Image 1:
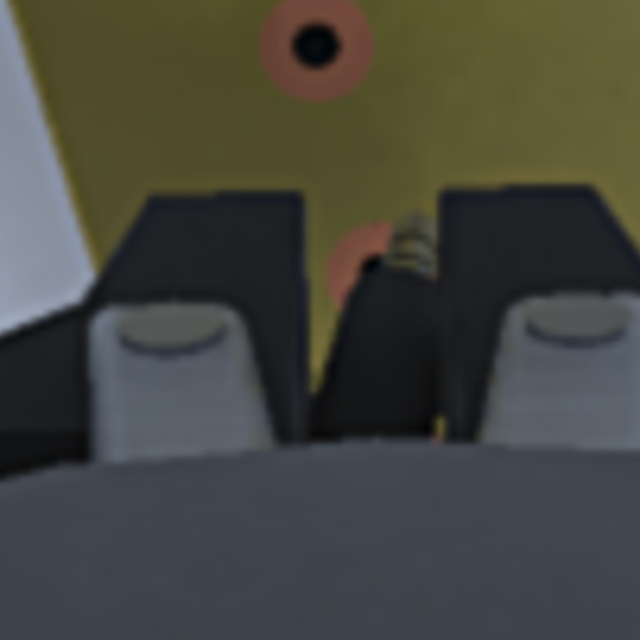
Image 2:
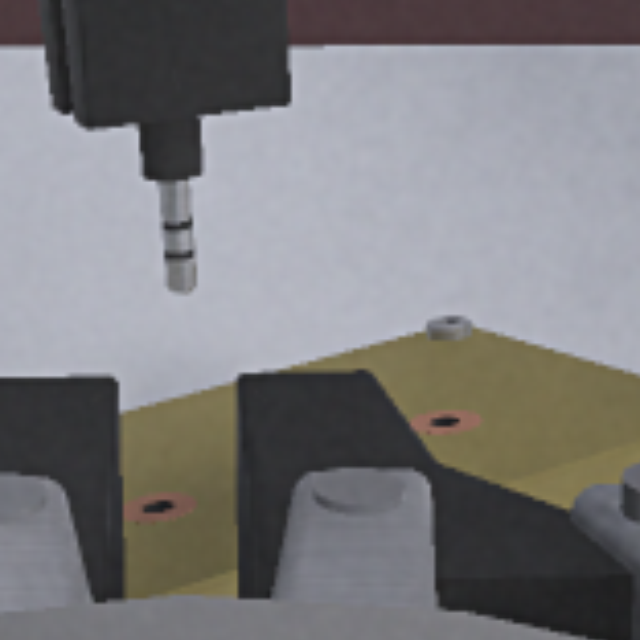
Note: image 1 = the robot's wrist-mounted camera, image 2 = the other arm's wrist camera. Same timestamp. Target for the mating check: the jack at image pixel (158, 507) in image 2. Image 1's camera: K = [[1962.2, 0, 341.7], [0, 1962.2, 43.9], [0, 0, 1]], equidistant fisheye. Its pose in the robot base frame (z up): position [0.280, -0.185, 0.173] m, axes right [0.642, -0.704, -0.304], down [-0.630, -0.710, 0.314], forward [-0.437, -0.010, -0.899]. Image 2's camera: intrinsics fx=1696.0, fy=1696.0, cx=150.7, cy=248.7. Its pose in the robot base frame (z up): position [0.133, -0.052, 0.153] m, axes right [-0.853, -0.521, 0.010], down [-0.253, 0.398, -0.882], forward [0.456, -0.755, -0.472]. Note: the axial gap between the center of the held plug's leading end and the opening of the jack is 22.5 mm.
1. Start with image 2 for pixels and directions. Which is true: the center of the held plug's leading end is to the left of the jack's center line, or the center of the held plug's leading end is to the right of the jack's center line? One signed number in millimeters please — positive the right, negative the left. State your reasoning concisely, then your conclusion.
Tip at (182, 290), jack at (158, 507)
Gap along the axis ≈ 22.5 mm
Pushed straight in, it lands at (206, 475)
Its miss has a component of 52.3 px to the right
Scale that way ≈ 8.69 px/mm
Offset = 52.3 / 8.69 = 6.0 mm
Answer: +6.0
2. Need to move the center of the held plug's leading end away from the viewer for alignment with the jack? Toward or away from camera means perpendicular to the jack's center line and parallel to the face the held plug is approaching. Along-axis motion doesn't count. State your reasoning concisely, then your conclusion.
Image 2: tip at (182, 290), jack at (158, 507)
Image 1: tip at (417, 234), jack at (316, 45)
Let g be the gap along the axis, d the offset away from image 2's camera, and s the offset to the right in image 2
s ≈ 6.0 mm
In image 2 it looks 24.0 mm out along the axis: 0.94 g + 0.35 d - 0.01 s = 24.0
In image 1 it looks 7.8 mm across the axis (right is positive): 1.0 d - 0.08 s = 7.8
Solving: g = 22.5 mm, d = 8.3 mm
Answer: No
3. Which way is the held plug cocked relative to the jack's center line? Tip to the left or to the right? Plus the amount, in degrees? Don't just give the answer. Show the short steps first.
Tip at (182, 290)
10 mm back along its center line: (175, 207)
If it were straight, that would be at (171, 205)
The difference has a component of 3.8 px to the right
At about 8.84 px/mm, that's 3.8 / 8.84 = 0.4 mm
Its tail end leans asin(0.4 / 10) = 2° that way, so its tip points to the left
Answer: Left, 2°
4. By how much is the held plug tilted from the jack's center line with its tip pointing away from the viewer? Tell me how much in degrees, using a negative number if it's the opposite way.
+6
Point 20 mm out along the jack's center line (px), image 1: (310, 119)
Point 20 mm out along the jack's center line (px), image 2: (134, 337)
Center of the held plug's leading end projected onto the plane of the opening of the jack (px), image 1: (409, 135)
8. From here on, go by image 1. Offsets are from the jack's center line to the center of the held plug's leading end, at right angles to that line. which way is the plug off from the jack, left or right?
right
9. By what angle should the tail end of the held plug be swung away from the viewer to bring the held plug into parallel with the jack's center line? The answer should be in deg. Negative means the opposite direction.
-1
